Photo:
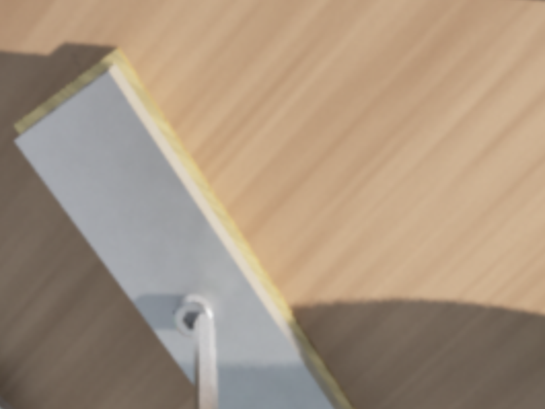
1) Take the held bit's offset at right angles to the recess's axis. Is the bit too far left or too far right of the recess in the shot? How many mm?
Right, 2.3 mm

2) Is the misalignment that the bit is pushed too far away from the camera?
No

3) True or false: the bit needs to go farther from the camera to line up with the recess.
True
